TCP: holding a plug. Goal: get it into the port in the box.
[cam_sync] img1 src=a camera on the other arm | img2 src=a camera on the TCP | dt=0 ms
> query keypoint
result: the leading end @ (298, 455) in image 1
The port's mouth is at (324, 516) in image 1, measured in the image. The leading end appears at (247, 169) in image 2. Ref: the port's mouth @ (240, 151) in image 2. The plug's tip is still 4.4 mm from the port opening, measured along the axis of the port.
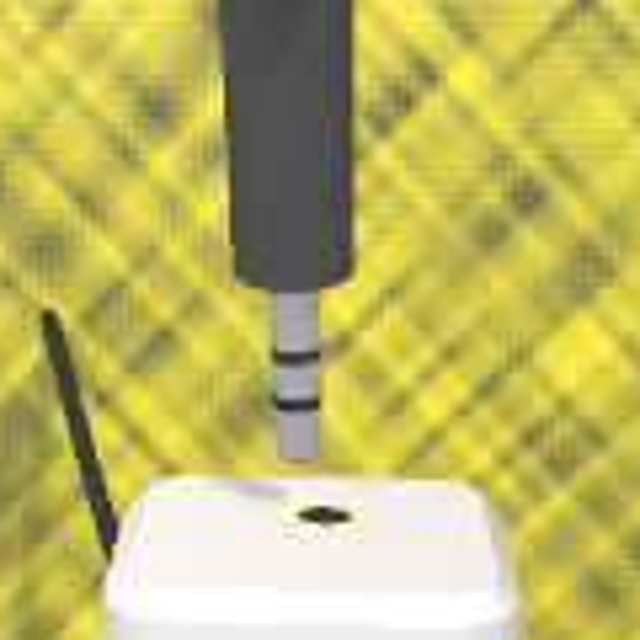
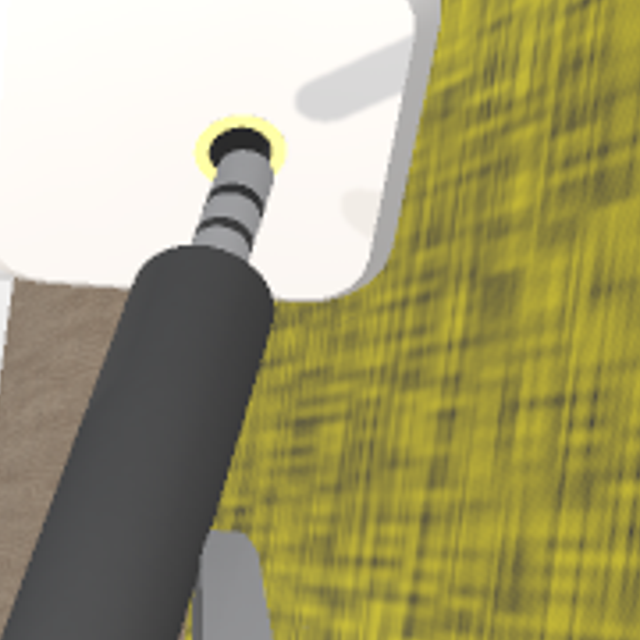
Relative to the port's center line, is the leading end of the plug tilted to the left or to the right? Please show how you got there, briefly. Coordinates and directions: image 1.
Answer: Leading end at (298, 455)
20 mm back along its center line: (291, 179)
If it were straight, that would be at (303, 163)
The difference has a component of 11.0 px to the left
At about 15.25 px/mm, that's 11.0 / 15.25 = 0.7 mm
Its tail end leans asin(0.7 / 20) = 2° that way, so its leading end points to the right
So: Right
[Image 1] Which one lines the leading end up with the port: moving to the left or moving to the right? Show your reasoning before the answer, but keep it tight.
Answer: Leading end at (298, 455), port at (324, 516)
Gap along the axis ≈ 4.4 mm
Pushed straight in, it lands at (297, 514)
Its miss has a component of 27.1 px to the left
Scale that way ≈ 13.84 px/mm
Offset = 27.1 / 13.84 = 2.0 mm
So: Right
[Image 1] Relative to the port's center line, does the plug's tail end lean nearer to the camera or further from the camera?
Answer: Nearer
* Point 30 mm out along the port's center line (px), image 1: (334, 74)
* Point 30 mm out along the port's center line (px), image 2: (246, 482)
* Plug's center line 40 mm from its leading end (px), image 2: (100, 610)
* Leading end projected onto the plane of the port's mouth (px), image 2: (246, 127)
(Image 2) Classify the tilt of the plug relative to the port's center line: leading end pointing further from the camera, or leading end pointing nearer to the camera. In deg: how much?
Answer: Further, 4 degrees
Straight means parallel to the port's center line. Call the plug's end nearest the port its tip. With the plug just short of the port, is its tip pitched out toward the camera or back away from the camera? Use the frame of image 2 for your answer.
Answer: Back away from the camera
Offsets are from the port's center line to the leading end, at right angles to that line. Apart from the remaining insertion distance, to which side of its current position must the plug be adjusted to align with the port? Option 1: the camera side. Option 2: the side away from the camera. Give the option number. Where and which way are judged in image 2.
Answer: 2
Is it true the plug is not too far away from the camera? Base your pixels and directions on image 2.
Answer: Yes
